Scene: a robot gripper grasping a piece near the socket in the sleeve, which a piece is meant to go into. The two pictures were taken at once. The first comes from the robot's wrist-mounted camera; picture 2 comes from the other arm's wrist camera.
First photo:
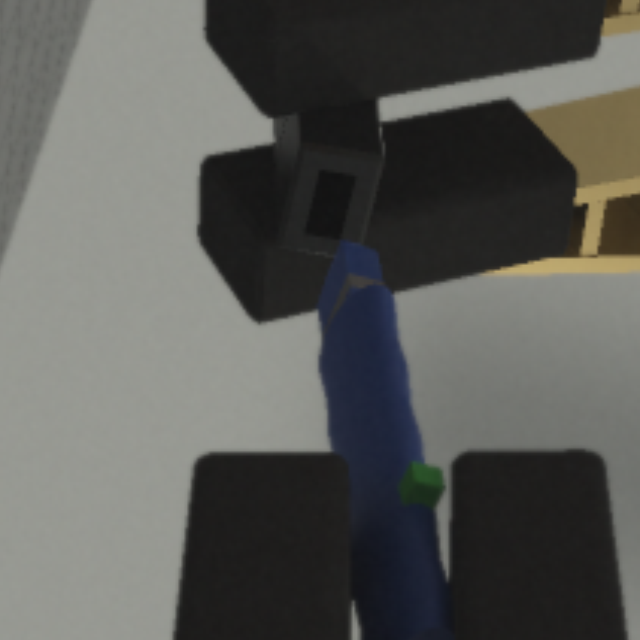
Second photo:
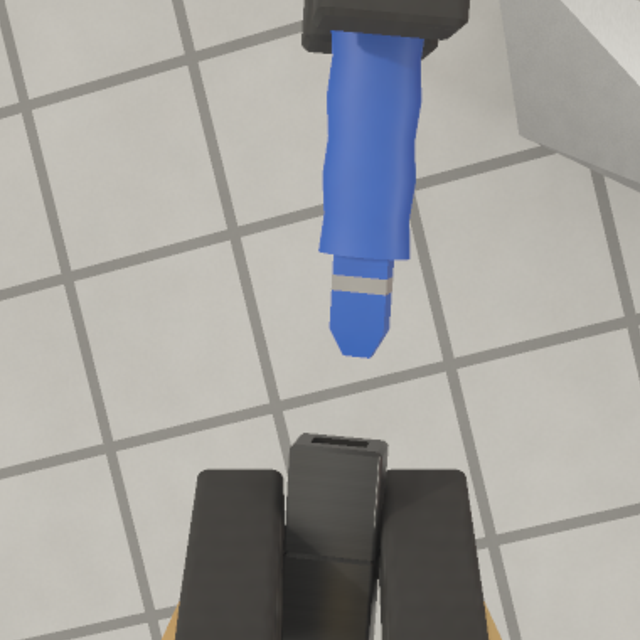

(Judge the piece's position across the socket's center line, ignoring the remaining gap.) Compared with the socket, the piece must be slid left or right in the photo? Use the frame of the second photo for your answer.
Left
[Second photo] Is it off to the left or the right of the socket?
right
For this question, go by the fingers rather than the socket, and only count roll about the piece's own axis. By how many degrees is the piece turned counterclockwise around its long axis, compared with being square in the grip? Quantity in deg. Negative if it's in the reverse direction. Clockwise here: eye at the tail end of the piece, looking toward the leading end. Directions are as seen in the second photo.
-20.9
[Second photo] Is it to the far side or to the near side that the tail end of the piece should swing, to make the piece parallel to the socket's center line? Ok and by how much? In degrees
3.2° to the far side
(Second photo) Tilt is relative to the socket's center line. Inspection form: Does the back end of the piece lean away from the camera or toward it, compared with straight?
The back end leans 3.2° toward the camera.
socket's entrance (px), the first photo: [330, 205]
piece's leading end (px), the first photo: [343, 257]
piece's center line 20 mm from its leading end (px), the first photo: [375, 450]
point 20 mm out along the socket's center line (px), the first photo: [340, 378]
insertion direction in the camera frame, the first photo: [-0.08, -0.58, 0.81]
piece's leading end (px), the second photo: [357, 355]
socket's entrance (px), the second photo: [340, 442]
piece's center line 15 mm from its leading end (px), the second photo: [368, 186]
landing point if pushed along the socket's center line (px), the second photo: [351, 444]
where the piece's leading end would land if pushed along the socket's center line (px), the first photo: [339, 192]
